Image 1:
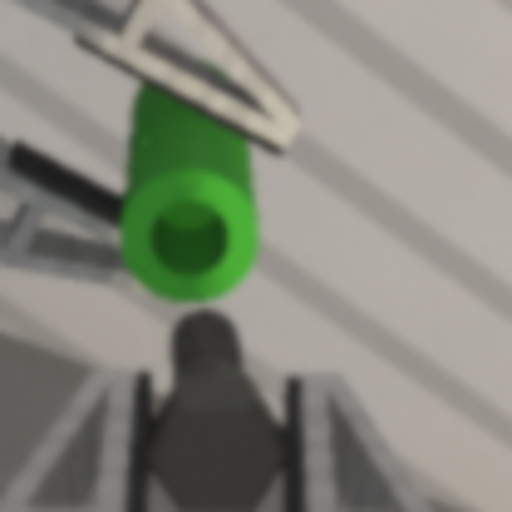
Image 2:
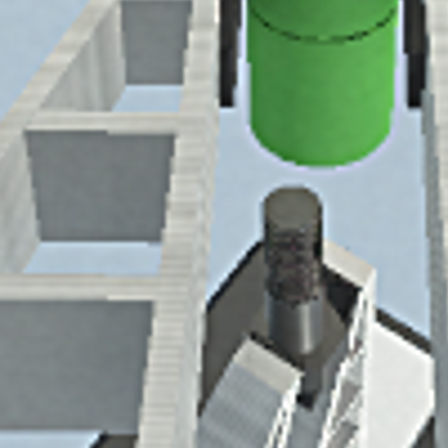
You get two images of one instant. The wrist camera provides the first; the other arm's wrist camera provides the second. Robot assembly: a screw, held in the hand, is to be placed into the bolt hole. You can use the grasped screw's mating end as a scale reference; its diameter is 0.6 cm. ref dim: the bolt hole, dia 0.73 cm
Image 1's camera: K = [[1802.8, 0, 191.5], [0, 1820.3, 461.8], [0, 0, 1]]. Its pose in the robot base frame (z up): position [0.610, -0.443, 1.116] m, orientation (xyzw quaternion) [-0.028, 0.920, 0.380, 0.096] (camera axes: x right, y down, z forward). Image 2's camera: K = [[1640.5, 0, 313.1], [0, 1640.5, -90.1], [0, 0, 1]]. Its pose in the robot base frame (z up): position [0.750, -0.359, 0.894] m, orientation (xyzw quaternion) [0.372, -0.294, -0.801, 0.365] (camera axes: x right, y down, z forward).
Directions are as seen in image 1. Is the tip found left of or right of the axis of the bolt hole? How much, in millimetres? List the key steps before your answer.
Tip at (204, 339), bolt hole at (189, 238)
Gap along the axis ≈ 15.0 mm
Pushed straight in, it lands at (202, 276)
Its miss has a component of 11.8 px right
Scale that way ≈ 10.88 px/mm
Offset = 11.8 / 10.88 = 1.1 mm
So: right, 1.1 mm
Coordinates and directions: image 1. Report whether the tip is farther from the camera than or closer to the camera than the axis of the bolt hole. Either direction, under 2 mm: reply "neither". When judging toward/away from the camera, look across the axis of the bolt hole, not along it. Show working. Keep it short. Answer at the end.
Image 1: tip at (204, 339), bolt hole at (189, 238)
Image 2: tip at (291, 206), bolt hole at (320, 115)
Let g be the gap along the axis, d the offset away from image 1's camera, and s the offset to the right in image 1
s ≈ 1.1 mm
In image 1 it looks 8.5 mm out along the axis: 0.33 g + 0.94 d - 0.01 s = 8.5
In image 2 it looks 8.7 mm out along the axis: 0.71 g - 0.36 d - 0.6 s = 8.7
Solving: g = 15.1 mm, d = 3.8 mm
So: farther
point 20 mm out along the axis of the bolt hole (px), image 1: (191, 321)
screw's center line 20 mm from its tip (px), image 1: (215, 439)
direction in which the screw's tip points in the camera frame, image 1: [-0.03, -0.43, 0.90]
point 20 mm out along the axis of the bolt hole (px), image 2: (318, 264)
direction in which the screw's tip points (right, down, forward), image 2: [-0.02, -0.78, -0.62]
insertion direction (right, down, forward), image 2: [0.01, -0.79, -0.61]
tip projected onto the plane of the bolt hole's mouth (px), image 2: (291, 92)
